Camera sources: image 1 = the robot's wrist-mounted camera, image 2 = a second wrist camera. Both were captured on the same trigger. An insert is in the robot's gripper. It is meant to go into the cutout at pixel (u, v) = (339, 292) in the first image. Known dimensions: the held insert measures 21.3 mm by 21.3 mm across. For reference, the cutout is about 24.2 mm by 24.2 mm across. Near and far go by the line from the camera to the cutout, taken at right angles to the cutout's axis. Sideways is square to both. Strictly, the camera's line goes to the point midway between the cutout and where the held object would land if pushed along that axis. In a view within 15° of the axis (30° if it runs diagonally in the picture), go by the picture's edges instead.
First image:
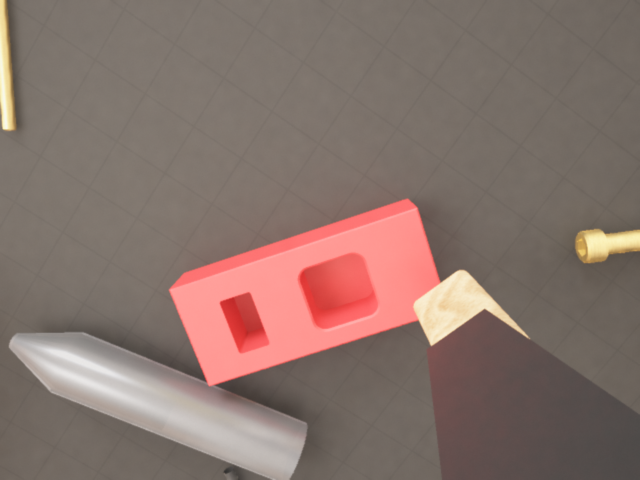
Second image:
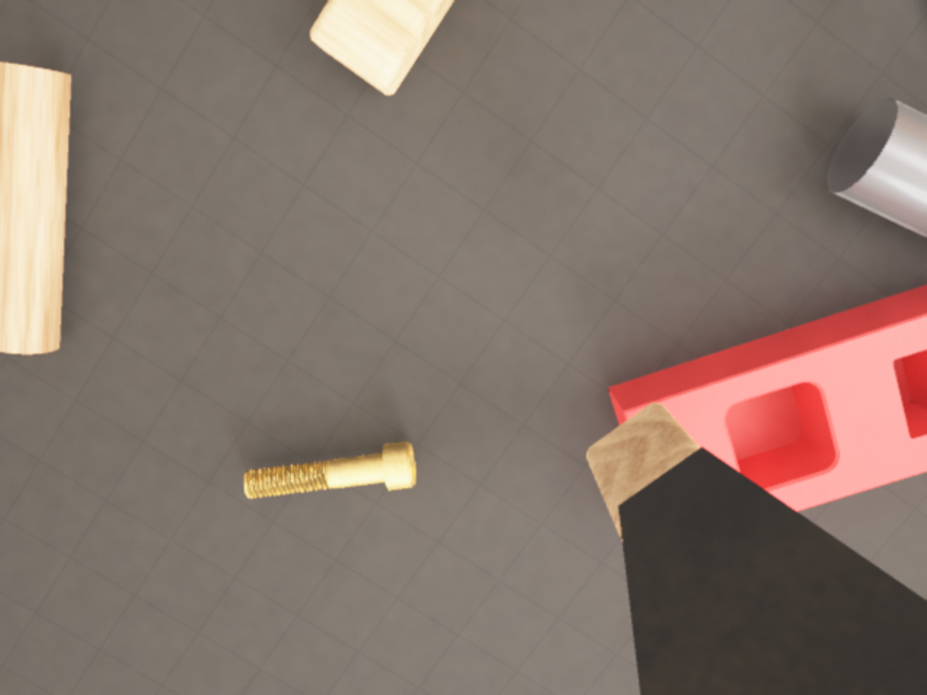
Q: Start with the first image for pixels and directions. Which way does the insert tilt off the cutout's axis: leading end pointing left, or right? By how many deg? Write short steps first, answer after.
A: Leading end at x=454, y=309
10 mm back along its center line: x=462, y=320
If it were straight, that would be at x=462, y=320
The difference has a component of 0.0 px left
At about 3.23 px/mm, that's 0.0 / 3.23 = 0.0 mm
Its tail end leans asin(0.0 / 10) = 0° that way
Answer: 0 degrees
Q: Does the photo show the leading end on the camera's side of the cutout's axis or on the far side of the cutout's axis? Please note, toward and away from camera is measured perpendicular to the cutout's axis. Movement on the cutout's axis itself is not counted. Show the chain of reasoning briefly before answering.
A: The first image: leading end at x=454, y=309, cutout at x=339, y=292
The second image: leading end at x=645, y=459, cutout at x=782, y=437
Let g be the gap along the axis, d the offset away from the first image's camera, and s the offset to the right in the first image
s ≈ 34.8 mm
In the first image it looks 9.0 mm out along the axis: 0.31 g + 0.91 d - 0.27 s = 9.0
In the second image it looks -18.2 mm out along the axis: 0.47 g - 0.77 d - 0.42 s = -18.2
Solving: g = 16.4 mm, d = 14.6 mm
Answer: far side
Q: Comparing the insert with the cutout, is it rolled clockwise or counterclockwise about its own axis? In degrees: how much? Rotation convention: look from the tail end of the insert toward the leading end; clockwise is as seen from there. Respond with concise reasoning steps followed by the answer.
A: Across its leading end, its midline runs from x=431, y=325 to x=478, y=292
Matched to the cutout, that would run from x=427, y=318 to x=482, y=300
So it's rolled about 19° counterclockwise
Answer: counterclockwise, 19 degrees
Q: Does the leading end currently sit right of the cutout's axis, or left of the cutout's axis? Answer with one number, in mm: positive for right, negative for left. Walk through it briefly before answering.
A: Leading end at x=454, y=309, cutout at x=339, y=292
Gap along the axis ≈ 16.5 mm
Pushed straight in, it lands at x=443, y=294
Its miss has a component of 96.8 px right
Scale that way ≈ 2.78 px/mm
Offset = 96.8 / 2.78 = 34.8 mm
Answer: 34.8
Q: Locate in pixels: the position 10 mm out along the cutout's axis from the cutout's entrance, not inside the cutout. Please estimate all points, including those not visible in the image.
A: x=340, y=301
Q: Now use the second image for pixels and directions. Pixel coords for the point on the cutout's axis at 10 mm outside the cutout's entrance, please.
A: x=798, y=451
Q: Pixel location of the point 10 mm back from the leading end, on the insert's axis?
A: x=655, y=475
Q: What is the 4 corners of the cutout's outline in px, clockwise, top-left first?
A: x=722, y=408, x=818, y=378, x=840, y=466, x=747, y=495
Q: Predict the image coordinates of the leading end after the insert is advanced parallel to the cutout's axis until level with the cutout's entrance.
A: x=631, y=436
